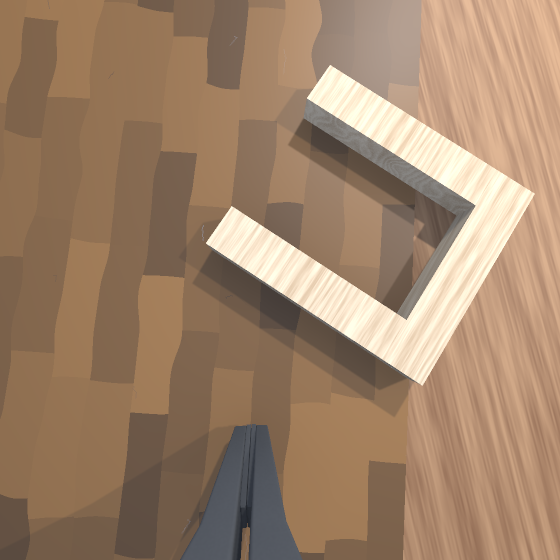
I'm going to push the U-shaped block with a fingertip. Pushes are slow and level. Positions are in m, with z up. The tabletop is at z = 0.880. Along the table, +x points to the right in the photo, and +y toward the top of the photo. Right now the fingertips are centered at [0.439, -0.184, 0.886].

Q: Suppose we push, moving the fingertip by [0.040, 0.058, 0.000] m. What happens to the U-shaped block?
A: It slides along with almost no turn.

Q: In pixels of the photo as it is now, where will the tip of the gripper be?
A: [346, 291]

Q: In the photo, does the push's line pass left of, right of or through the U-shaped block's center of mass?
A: Through it
